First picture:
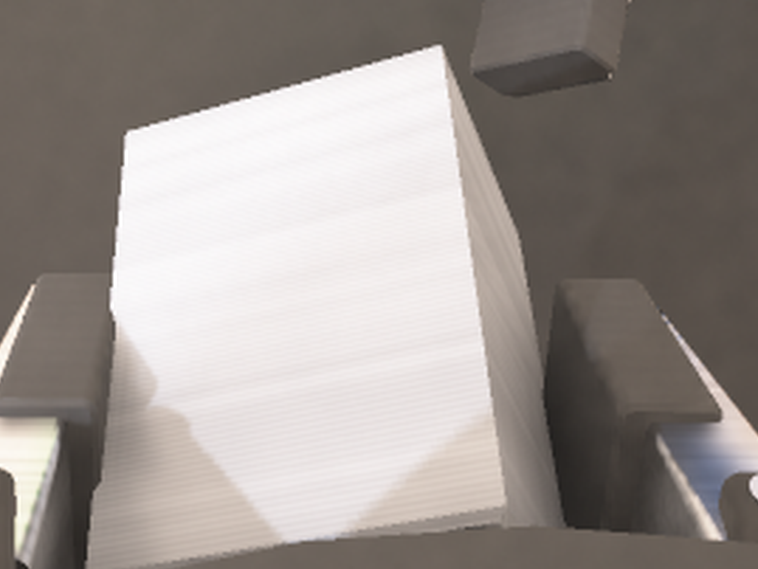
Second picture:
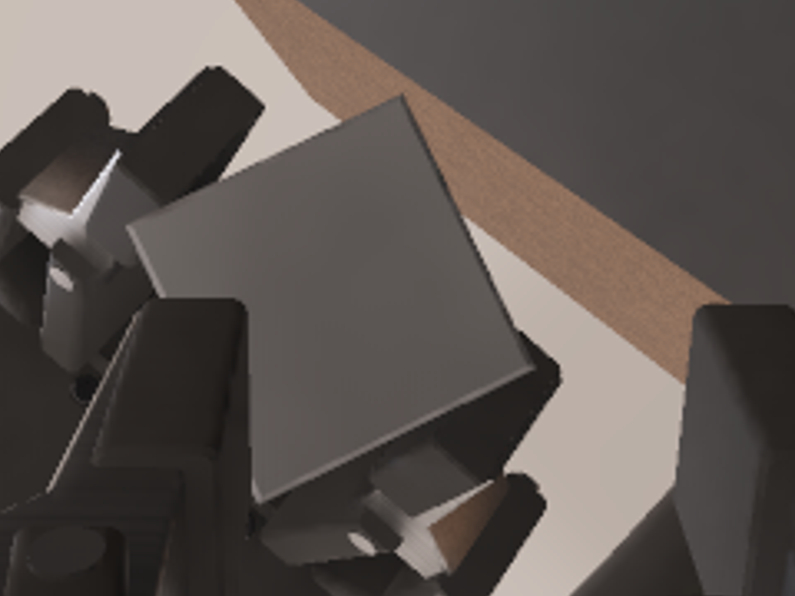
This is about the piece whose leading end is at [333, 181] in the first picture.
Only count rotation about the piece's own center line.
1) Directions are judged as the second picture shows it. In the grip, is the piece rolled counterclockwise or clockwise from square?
Clockwise
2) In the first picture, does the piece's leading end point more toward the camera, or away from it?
Away
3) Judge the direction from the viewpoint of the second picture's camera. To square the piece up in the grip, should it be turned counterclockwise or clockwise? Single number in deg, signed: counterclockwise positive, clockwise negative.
23
